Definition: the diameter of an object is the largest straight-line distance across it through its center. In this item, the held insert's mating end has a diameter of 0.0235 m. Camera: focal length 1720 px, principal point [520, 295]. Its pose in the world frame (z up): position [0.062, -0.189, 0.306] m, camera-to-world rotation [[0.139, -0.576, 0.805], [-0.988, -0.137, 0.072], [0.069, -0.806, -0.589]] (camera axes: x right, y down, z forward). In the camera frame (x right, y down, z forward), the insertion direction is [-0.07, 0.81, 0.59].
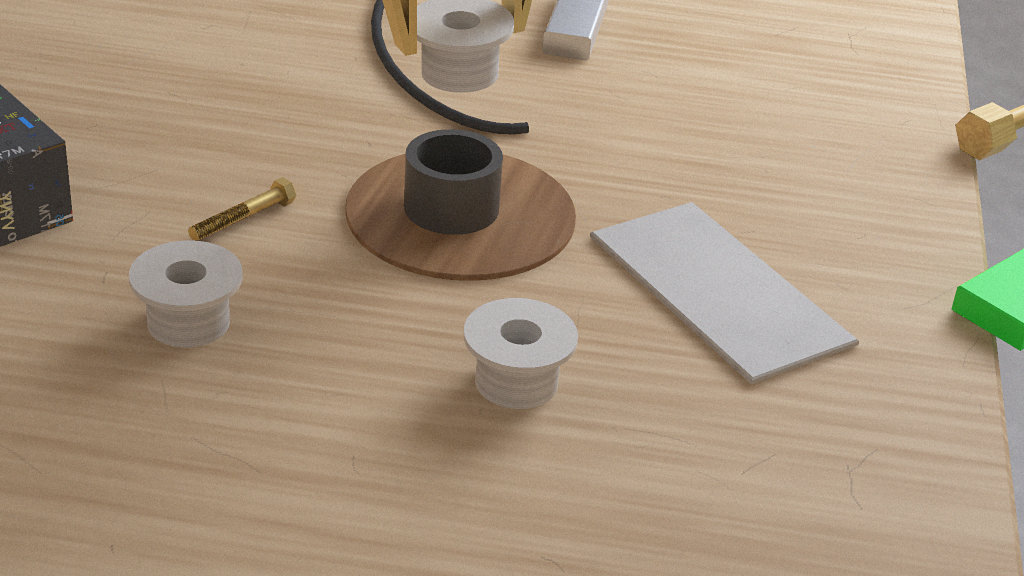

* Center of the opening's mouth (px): [454, 154]
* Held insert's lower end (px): [460, 73]
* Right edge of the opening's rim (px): [492, 156]
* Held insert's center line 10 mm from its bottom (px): [460, 43]
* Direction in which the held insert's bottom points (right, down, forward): [-0.03, 0.80, 0.60]
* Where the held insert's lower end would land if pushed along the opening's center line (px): [455, 156]
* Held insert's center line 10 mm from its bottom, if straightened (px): [461, 43]
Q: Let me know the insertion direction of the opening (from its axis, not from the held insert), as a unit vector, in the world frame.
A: [0.00, 0.00, -1.00]
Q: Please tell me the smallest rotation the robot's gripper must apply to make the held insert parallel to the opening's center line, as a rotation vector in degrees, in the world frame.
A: [2, 1, 0]
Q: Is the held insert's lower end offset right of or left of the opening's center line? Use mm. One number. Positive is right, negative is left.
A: +0.3
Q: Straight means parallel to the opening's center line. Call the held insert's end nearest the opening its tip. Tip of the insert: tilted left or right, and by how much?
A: Right by 2°
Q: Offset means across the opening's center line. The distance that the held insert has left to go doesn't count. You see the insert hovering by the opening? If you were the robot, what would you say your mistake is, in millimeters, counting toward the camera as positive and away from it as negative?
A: +1.1 mm
